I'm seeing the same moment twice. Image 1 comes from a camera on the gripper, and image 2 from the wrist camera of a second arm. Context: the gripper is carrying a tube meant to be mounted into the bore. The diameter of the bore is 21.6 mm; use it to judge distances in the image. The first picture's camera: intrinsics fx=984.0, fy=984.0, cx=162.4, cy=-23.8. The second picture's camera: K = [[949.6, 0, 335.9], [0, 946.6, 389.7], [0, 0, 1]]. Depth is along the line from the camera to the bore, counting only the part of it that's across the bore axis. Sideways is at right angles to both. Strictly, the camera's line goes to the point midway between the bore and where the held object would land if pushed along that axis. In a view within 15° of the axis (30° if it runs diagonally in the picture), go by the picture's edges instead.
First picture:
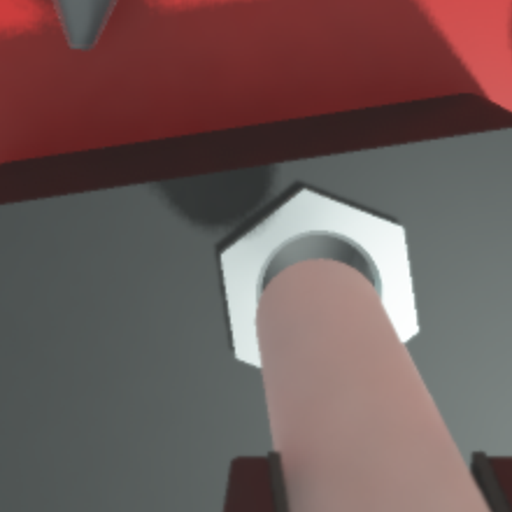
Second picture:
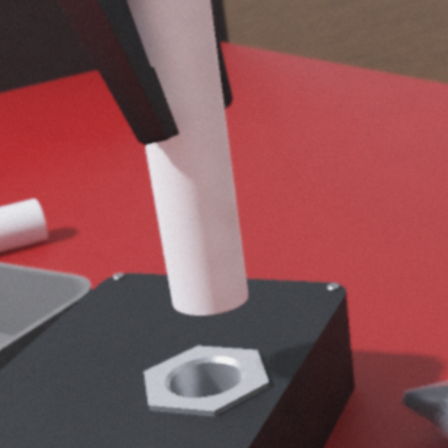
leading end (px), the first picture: (320,322)
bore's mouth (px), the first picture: (319,293)
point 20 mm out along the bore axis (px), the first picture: (338,336)
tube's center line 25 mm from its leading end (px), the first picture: (343,394)
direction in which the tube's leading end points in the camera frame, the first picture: [0.03, -0.04, 1.00]
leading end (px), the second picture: (210,298)
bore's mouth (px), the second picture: (205,376)
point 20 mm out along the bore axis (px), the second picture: (194,316)
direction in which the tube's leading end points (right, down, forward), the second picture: [0.07, 0.87, 0.49]
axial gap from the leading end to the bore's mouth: 0.0243 m
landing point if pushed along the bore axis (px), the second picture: (223,372)
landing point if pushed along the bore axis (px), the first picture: (299,271)
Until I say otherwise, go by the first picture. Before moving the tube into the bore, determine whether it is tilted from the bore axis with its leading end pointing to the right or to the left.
right
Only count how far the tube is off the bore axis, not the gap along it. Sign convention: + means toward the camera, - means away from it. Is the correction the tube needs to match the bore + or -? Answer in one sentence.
The correction is -.
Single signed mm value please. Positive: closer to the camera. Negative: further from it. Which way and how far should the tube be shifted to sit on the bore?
-5.2
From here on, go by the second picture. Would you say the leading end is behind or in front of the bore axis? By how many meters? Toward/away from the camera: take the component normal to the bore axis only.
0.0006 m behind
